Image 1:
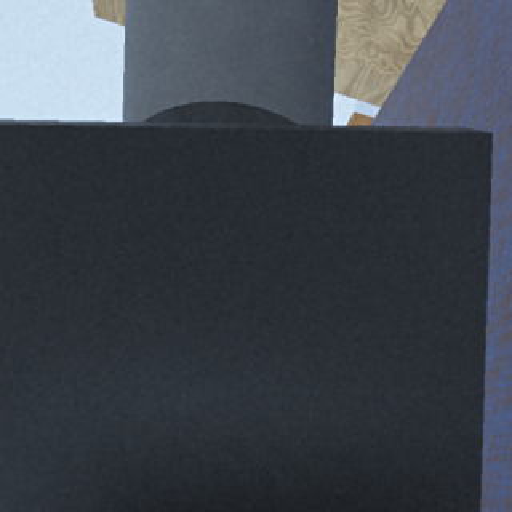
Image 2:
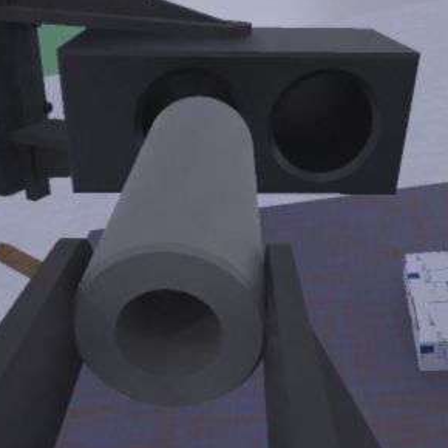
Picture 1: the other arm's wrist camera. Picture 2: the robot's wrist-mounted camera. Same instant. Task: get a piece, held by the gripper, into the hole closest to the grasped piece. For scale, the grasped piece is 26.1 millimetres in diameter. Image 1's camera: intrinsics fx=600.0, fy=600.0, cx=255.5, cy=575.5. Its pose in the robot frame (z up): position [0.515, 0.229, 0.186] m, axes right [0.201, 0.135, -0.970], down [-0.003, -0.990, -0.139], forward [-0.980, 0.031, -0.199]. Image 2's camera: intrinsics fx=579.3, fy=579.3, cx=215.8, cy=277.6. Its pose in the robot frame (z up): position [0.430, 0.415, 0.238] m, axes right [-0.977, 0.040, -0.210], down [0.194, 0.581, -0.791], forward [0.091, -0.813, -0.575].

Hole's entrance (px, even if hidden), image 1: (217, 336)
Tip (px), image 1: (226, 179)
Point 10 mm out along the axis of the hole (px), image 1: (220, 254)
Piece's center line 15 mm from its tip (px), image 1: (231, 57)
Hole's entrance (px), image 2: (191, 127)
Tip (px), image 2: (199, 150)
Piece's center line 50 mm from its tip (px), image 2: (184, 239)
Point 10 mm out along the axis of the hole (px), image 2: (190, 137)
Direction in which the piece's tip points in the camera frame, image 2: [0.03, -0.50, 0.87]
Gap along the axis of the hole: 21.0 mm
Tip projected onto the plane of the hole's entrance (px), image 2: (200, 127)
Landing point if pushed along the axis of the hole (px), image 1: (220, 345)
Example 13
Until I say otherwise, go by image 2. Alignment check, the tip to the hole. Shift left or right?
Left
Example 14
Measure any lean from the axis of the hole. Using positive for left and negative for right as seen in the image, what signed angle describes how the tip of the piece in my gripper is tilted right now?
-3°
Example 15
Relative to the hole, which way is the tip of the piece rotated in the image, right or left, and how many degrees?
Right, 3 degrees
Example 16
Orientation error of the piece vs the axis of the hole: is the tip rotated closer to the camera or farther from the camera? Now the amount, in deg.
0°
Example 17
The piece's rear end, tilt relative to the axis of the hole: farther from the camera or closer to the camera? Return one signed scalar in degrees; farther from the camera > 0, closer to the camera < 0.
0
